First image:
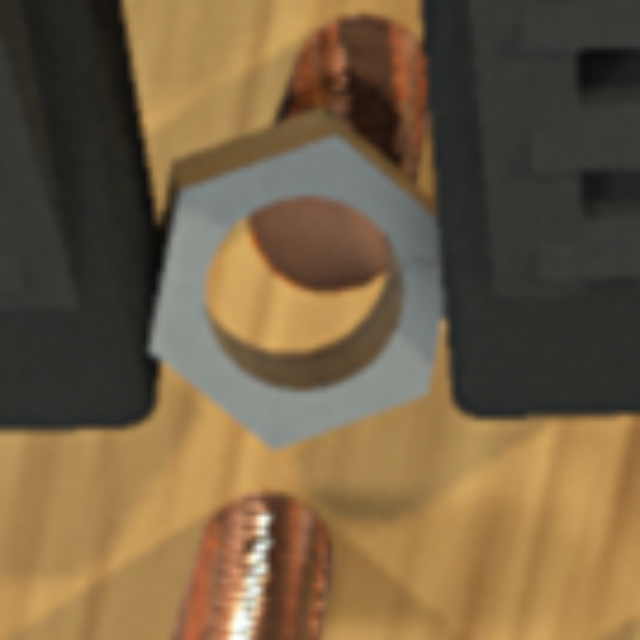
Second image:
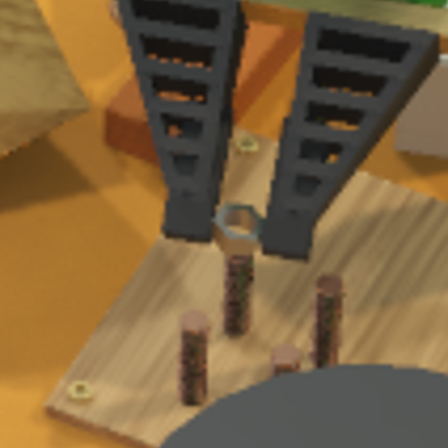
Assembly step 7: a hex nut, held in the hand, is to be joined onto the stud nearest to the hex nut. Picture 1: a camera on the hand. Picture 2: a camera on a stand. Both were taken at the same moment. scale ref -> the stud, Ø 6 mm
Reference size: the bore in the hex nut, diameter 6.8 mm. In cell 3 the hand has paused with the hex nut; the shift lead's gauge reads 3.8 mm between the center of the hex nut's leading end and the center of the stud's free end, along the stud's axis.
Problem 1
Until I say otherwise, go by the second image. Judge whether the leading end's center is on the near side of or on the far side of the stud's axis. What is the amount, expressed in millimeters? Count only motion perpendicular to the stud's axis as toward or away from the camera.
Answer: 0.3 mm to the near side

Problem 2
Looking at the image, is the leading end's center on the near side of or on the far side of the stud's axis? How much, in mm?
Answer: 0.3 mm to the near side

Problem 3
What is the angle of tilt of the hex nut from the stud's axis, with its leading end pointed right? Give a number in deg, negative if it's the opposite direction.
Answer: -10

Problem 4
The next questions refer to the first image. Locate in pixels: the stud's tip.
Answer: (326, 217)

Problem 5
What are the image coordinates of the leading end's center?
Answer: (291, 258)

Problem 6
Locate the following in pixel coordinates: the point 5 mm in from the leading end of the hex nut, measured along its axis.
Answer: (305, 293)

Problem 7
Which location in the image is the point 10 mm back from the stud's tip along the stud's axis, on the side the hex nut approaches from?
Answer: (306, 292)

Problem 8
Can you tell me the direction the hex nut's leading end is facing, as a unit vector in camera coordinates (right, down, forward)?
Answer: [-0.19, -0.21, 0.96]

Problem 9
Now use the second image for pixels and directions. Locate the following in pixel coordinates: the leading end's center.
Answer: (235, 238)

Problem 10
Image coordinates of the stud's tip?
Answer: (239, 250)

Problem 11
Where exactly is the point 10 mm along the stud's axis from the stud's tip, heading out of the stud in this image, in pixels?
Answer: (241, 216)

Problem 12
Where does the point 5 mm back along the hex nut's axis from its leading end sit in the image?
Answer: (240, 221)

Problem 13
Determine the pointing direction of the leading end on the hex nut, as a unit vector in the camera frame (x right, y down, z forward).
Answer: [-0.25, 0.58, 0.78]

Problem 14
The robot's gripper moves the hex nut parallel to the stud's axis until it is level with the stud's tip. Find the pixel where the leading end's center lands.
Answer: (234, 251)

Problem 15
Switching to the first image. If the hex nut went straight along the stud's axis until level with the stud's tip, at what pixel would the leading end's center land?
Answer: (299, 230)

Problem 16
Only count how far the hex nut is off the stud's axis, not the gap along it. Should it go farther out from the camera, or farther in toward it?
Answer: Farther in toward the camera, 0.7 mm.

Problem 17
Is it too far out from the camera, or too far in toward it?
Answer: Too far out from the camera, 0.7 mm.
